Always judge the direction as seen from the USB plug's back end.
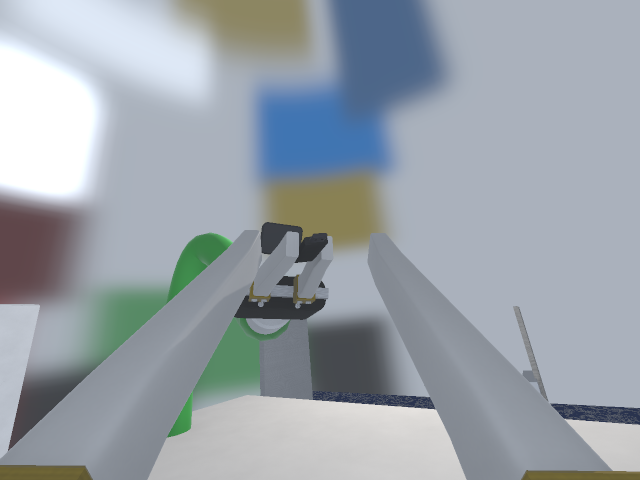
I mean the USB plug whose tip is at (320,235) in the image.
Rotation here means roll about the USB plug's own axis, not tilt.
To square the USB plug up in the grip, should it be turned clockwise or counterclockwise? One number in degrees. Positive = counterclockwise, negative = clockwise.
11.3
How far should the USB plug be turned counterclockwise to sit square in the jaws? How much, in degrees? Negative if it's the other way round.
11.3
